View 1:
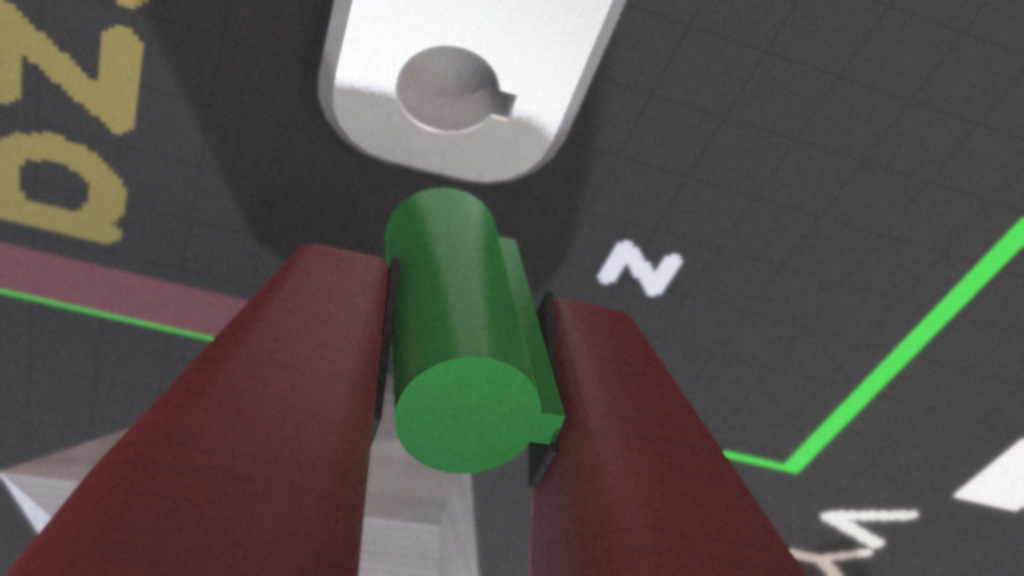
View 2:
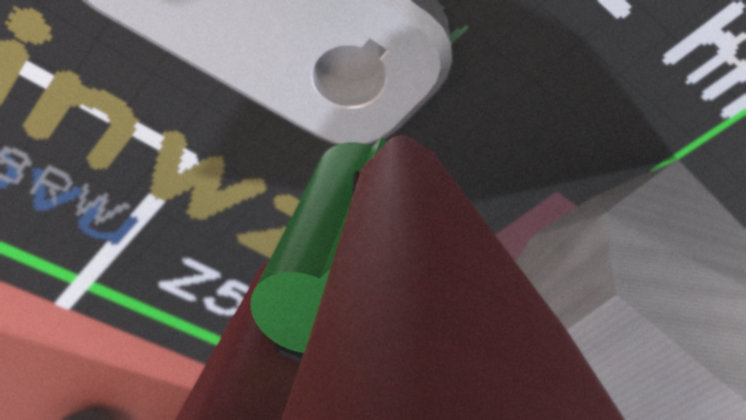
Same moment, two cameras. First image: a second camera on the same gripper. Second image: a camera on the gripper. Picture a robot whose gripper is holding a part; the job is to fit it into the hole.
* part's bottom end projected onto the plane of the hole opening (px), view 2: (359, 79)
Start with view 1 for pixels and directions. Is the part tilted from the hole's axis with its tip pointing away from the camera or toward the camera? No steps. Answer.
away
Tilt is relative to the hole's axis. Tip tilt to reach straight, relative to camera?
15° toward the camera.
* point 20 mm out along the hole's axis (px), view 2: (344, 172)
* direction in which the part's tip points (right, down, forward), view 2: [0.19, -0.54, 0.82]
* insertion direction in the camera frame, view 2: [0.00, -0.71, 0.70]
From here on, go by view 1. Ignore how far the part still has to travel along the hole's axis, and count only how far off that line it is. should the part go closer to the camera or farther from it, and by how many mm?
closer to the camera, 1 mm
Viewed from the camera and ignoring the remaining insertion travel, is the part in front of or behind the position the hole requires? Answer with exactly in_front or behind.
behind
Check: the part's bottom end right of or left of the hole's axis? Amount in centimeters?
0.0 cm
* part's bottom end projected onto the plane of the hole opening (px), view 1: (451, 103)
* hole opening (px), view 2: (349, 77)
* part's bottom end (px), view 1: (441, 238)
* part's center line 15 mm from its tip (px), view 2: (328, 248)
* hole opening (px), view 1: (448, 91)
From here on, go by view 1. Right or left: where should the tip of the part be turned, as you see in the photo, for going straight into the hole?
right
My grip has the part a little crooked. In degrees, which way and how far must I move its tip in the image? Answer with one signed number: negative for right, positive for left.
-6°
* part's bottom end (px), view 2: (356, 178)
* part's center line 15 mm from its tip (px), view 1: (455, 330)
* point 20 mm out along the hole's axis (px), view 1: (437, 219)
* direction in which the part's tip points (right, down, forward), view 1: [-0.13, -0.51, 0.85]
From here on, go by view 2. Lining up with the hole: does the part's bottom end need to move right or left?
left
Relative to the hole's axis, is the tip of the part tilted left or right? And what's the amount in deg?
11° right
